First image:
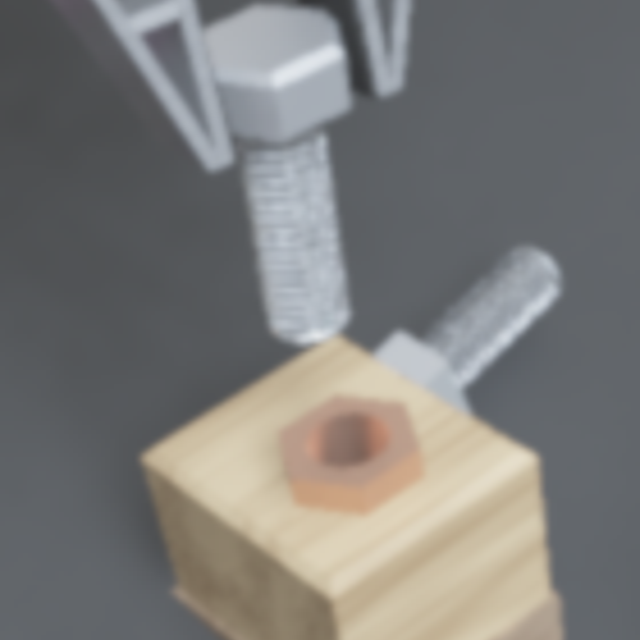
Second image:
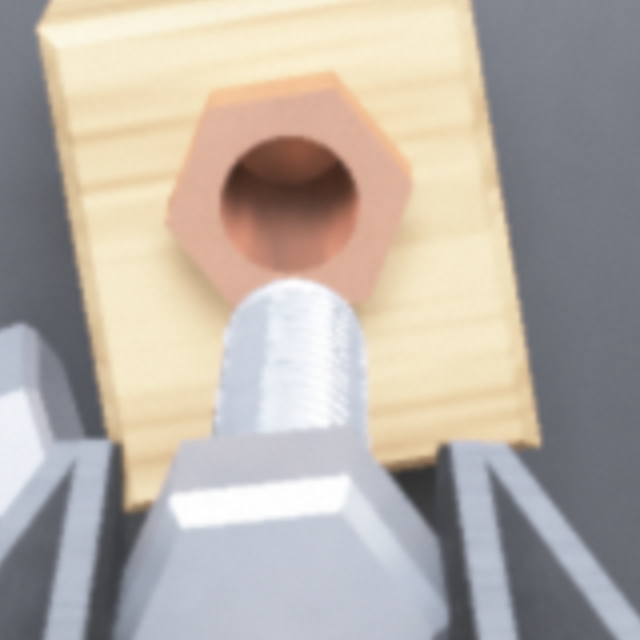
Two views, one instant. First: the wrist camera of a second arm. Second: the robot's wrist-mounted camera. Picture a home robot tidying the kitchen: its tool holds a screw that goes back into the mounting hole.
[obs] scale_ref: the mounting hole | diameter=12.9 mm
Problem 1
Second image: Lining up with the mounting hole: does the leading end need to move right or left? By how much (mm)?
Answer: Left, 0.3 mm
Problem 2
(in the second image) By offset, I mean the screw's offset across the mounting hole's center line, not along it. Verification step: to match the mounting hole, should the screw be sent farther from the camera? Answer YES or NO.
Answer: NO
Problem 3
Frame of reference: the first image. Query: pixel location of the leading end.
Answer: [308, 319]
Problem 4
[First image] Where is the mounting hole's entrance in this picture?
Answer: [348, 439]
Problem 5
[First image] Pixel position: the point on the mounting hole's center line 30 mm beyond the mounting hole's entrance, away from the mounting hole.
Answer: [317, 272]
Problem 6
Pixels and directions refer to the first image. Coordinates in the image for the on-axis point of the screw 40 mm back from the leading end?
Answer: [269, 63]
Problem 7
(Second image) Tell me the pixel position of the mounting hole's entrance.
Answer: [289, 204]
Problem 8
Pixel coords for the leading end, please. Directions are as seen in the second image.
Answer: [295, 348]
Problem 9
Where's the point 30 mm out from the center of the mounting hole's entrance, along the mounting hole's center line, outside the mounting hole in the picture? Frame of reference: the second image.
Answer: [291, 340]
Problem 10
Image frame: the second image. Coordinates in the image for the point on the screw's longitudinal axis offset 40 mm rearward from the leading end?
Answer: [279, 617]
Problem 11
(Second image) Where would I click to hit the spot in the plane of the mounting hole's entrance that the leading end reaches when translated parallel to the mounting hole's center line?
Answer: [293, 259]
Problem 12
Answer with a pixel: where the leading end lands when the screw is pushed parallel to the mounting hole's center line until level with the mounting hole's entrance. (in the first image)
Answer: [328, 423]
